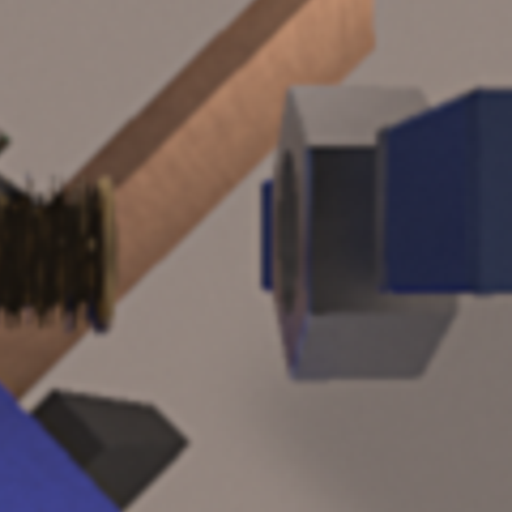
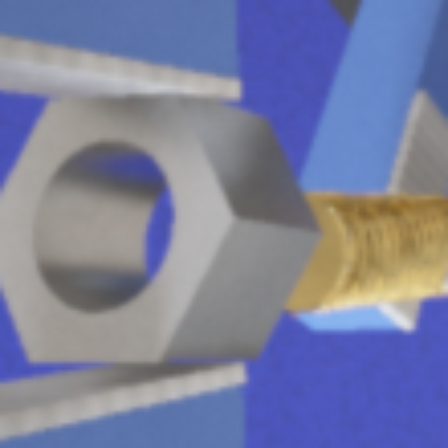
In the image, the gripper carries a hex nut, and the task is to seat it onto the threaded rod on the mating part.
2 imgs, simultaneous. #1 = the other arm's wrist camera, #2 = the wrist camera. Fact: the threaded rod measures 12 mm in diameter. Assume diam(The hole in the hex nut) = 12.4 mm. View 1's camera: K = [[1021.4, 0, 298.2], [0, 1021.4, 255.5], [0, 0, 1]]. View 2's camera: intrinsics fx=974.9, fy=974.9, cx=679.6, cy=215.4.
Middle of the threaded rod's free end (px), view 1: (110, 255)
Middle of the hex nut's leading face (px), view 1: (287, 233)
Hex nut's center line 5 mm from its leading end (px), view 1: (353, 233)
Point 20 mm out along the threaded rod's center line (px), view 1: (370, 255)
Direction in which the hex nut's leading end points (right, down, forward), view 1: [-0.99, 0.01, -0.14]
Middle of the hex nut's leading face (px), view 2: (207, 240)
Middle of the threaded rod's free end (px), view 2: (294, 253)
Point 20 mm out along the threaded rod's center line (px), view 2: (119, 262)
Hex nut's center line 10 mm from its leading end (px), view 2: (104, 225)
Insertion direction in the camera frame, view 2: [0.27, 0.00, 0.96]
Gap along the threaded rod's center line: 13.0 mm
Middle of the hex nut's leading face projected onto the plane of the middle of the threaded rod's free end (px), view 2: (309, 236)
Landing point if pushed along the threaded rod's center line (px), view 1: (111, 232)
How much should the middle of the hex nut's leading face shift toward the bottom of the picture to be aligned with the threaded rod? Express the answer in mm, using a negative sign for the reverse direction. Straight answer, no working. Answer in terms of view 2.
1.5
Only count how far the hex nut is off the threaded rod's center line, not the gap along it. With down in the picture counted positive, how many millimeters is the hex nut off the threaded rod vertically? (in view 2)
-1.5 mm
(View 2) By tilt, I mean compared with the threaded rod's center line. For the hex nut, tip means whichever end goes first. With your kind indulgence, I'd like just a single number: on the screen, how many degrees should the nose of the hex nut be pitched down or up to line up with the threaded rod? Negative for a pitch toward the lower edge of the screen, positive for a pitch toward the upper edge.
+7.2°
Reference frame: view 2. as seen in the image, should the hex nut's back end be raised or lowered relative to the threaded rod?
it should be lowered.
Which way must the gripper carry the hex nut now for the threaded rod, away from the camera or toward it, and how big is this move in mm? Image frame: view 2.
Away from the camera, 1.7 mm.
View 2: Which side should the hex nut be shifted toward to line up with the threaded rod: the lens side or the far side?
the far side
